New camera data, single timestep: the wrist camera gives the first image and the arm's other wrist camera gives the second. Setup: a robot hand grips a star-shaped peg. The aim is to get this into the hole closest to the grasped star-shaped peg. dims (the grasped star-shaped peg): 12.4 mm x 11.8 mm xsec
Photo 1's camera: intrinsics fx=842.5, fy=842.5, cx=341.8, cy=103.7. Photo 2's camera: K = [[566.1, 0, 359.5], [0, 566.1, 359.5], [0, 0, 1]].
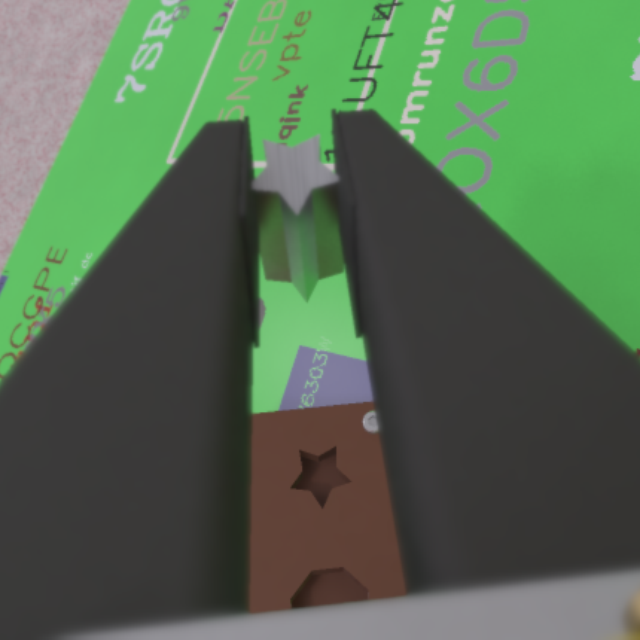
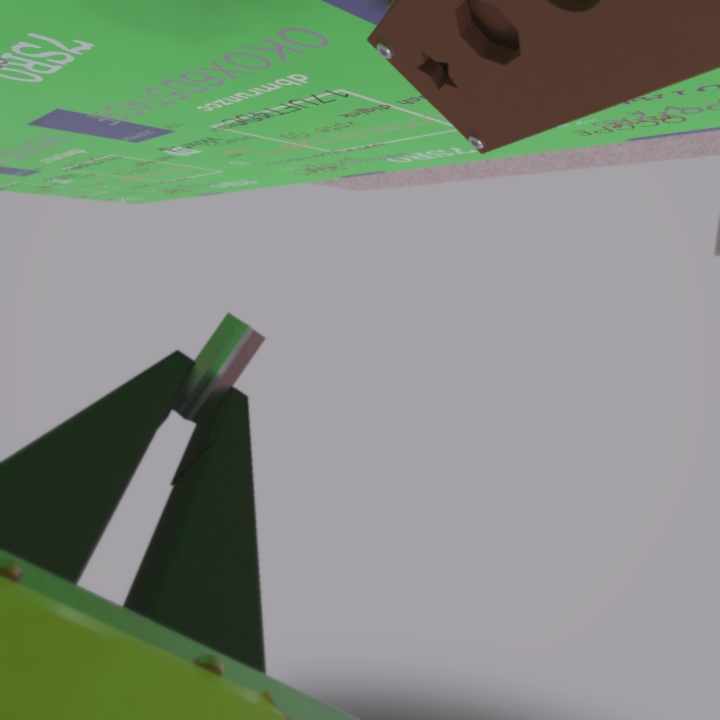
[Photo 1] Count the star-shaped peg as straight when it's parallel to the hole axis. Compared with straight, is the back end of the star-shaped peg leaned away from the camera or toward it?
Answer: Toward the camera
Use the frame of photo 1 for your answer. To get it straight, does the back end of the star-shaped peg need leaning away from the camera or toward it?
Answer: Away from the camera
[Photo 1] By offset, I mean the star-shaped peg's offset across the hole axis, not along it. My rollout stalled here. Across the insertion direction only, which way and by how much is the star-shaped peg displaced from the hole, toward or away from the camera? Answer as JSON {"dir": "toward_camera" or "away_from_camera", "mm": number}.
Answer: {"dir": "away_from_camera", "mm": 6.4}
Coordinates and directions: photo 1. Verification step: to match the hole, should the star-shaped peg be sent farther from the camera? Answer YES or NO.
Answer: NO
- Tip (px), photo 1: (303, 264)
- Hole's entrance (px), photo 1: (319, 474)
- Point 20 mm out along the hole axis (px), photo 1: (317, 445)
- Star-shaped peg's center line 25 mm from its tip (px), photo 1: (295, 187)
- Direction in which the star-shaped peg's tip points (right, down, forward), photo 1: [0.01, 0.57, 0.82]
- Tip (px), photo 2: (246, 325)
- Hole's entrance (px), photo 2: (436, 72)
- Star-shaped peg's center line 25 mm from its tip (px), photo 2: (193, 400)
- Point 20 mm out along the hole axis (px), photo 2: (393, 131)
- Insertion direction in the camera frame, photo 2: [0.59, -0.81, 0.03]
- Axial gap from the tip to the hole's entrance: 85.5 mm
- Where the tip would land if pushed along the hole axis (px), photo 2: (427, 79)
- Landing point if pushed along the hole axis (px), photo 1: (317, 446)
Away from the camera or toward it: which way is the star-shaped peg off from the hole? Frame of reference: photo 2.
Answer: away
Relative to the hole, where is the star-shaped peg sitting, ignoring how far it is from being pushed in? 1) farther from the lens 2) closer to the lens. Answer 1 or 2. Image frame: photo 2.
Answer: 1
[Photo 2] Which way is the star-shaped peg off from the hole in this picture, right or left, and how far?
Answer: Left, 0.8 mm
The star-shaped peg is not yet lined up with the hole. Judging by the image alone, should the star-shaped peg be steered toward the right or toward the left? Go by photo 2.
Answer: Toward the right
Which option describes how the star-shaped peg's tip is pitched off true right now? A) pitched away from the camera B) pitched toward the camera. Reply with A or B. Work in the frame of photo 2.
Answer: A
